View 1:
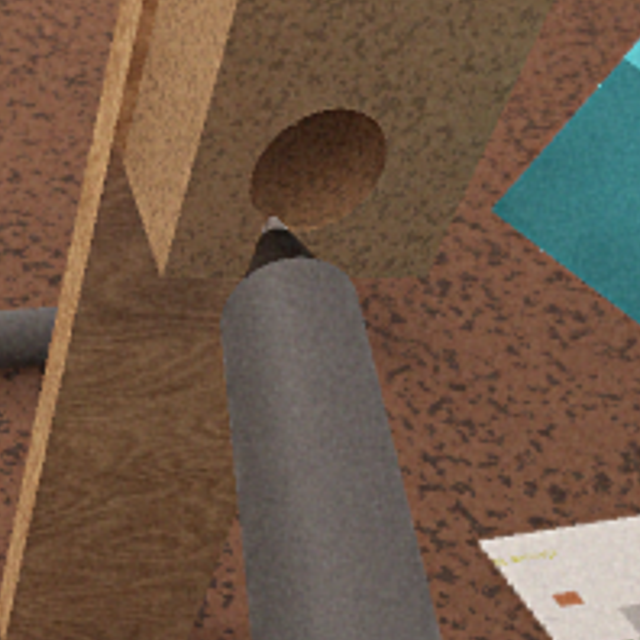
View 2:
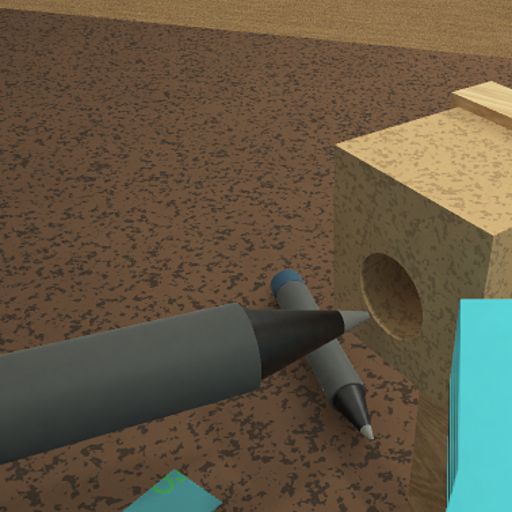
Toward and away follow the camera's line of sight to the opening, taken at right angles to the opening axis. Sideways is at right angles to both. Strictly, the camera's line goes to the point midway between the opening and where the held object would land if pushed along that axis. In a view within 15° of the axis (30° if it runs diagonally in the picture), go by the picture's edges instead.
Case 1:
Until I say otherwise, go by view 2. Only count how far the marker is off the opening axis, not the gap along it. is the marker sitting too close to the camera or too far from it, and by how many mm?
too far from the camera, 8 mm
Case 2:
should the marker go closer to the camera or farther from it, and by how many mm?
closer to the camera, 8 mm
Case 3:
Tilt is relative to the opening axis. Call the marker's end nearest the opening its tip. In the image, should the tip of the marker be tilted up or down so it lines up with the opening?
up
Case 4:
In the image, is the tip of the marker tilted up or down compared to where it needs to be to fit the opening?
down
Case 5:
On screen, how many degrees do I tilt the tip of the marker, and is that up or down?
10.6°, up
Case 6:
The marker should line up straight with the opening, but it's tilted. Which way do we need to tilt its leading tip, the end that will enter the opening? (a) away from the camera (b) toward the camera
a
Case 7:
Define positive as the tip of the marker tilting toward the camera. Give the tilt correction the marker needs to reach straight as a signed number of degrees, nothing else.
-4.6
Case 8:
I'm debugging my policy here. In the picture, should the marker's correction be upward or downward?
Upward
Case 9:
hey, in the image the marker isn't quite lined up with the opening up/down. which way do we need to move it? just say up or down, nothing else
up
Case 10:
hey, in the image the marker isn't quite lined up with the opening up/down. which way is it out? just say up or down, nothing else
down
